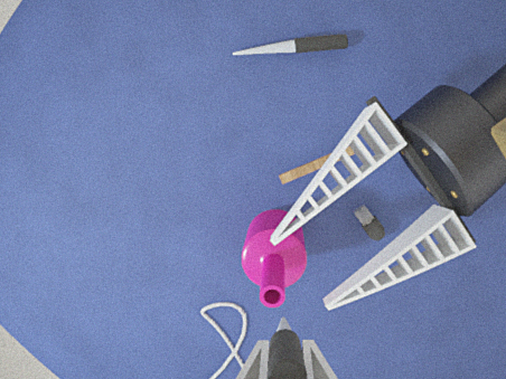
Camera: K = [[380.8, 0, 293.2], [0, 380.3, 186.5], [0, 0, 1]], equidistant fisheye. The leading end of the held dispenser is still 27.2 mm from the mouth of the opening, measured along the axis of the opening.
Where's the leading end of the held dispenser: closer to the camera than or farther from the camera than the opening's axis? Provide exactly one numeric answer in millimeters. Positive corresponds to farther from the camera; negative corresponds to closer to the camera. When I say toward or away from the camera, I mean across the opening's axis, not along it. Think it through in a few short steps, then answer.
Tip at [283, 318], opening at [272, 296]
Gap along the axis ≈ 27.2 mm
Pushed straight in, it lands at [283, 295]
Its miss has a component of 1.3 px closer to the camera
Scale that way ≈ 1.38 px/mm
Offset = 1.3 / 1.38 = 0.9 mm
Answer: -0.9
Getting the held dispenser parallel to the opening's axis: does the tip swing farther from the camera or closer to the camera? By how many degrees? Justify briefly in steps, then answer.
If it were straight, the held dispenser would be seen about 32° from end-on
It's seen about 12° from end-on
Its rear end leans 32 - 12 = 20° closer to the camera, so its tip points farther from the camera
Answer: Closer, 20°
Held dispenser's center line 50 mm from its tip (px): [284, 341]
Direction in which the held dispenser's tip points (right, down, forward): [-0.04, 0.14, 0.99]
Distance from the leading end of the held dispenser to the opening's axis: 6.9 mm
